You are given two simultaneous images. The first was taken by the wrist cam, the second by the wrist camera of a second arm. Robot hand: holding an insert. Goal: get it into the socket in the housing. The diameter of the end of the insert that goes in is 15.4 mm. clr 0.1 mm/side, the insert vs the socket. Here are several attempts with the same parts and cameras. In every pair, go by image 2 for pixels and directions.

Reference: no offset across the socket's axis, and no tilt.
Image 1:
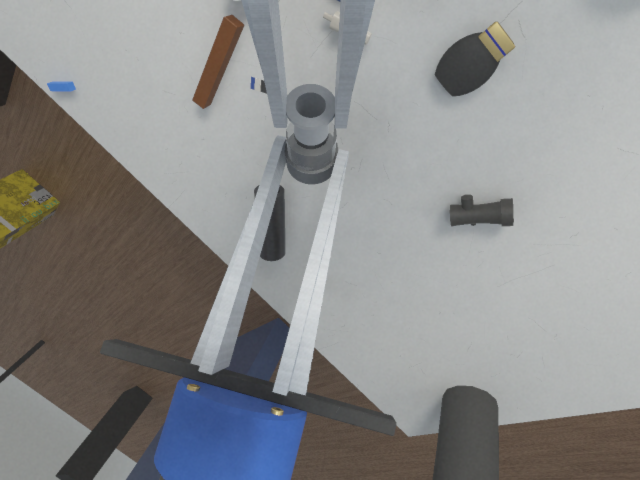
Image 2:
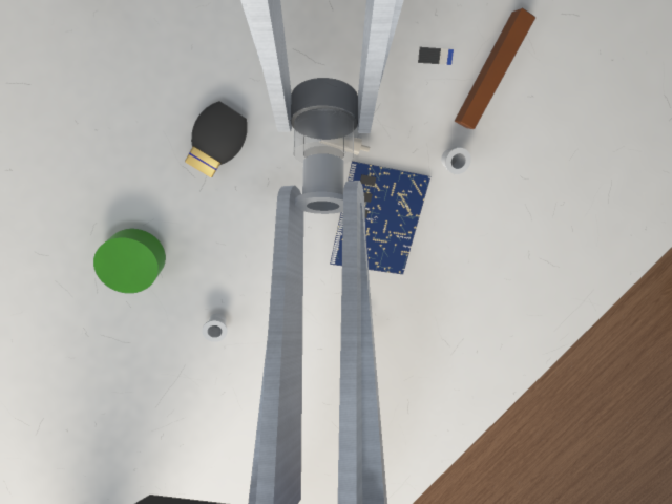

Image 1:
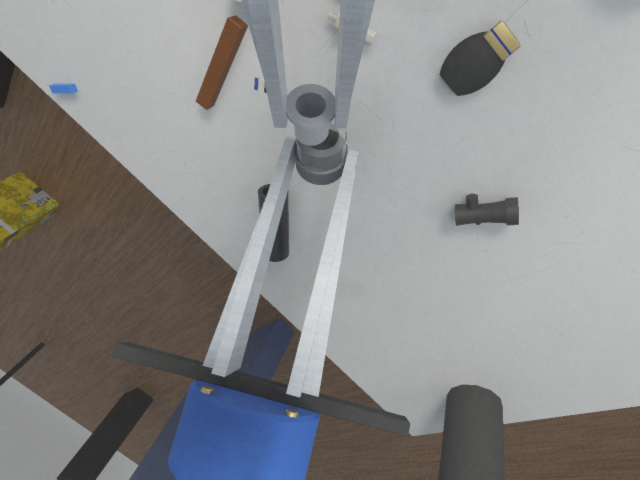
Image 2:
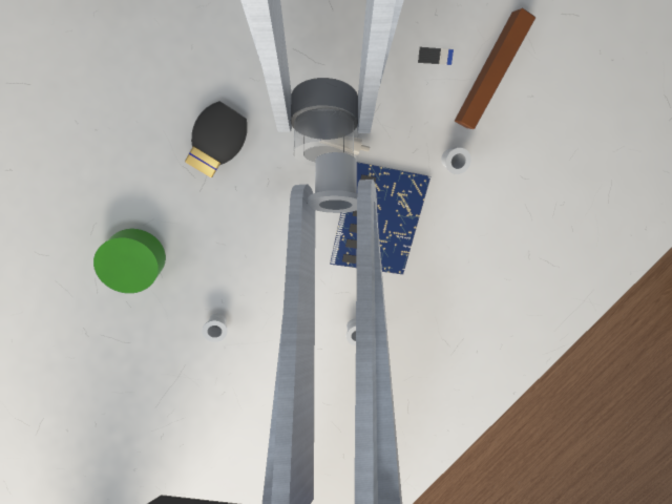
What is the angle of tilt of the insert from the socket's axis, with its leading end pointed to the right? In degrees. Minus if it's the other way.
0
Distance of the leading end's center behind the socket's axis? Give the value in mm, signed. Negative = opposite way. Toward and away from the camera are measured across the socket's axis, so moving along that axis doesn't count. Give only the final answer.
-1
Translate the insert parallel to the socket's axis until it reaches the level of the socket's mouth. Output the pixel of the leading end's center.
(336, 154)
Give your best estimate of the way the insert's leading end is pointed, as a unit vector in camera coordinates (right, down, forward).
[0.01, -0.98, 0.19]

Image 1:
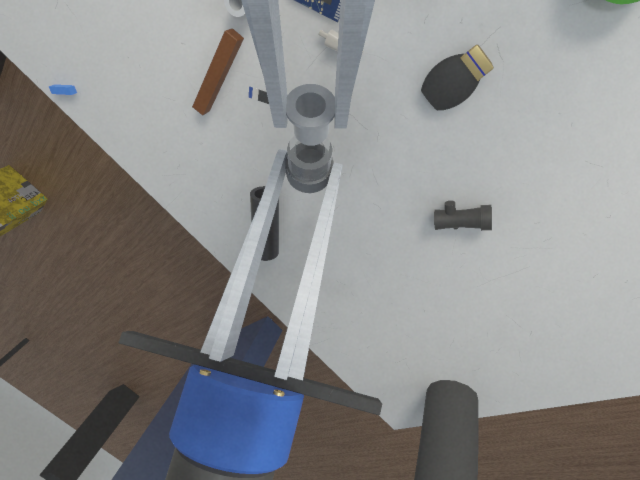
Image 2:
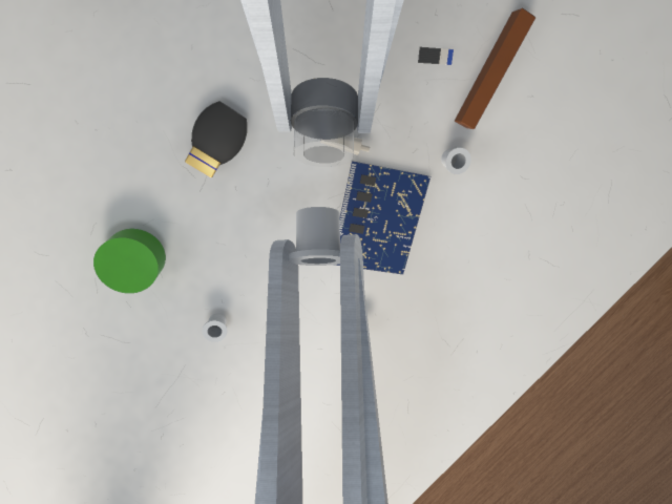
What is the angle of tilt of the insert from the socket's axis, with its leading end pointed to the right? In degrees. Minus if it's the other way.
-2
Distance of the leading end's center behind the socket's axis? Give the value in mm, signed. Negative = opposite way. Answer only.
-5
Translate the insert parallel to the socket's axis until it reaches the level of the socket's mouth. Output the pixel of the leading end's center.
(319, 149)
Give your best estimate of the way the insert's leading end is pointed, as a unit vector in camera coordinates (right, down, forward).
[-0.02, -0.98, 0.19]

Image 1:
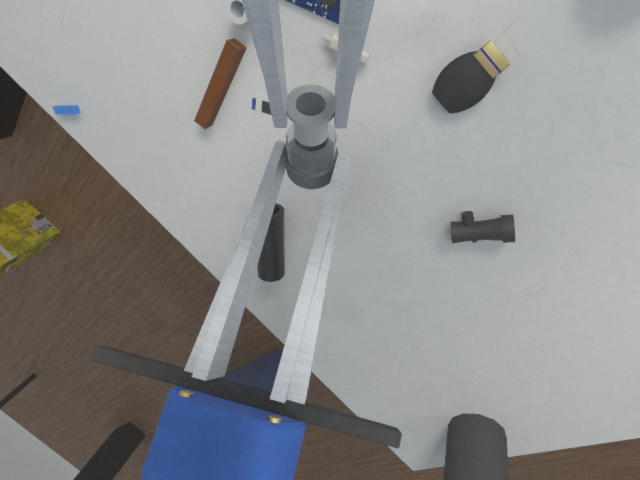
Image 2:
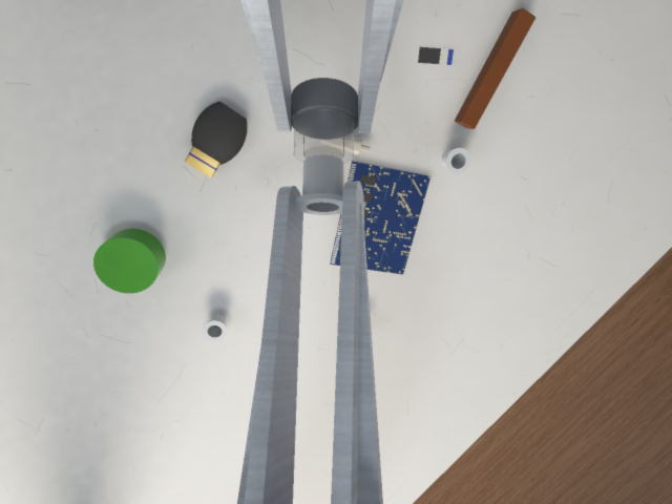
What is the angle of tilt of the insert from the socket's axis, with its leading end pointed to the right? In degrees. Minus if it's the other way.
0
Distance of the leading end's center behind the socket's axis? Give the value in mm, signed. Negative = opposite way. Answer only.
0
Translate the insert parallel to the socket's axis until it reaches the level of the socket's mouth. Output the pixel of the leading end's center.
(323, 155)
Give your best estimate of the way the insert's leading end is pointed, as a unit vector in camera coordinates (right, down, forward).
[0.01, -0.98, 0.19]
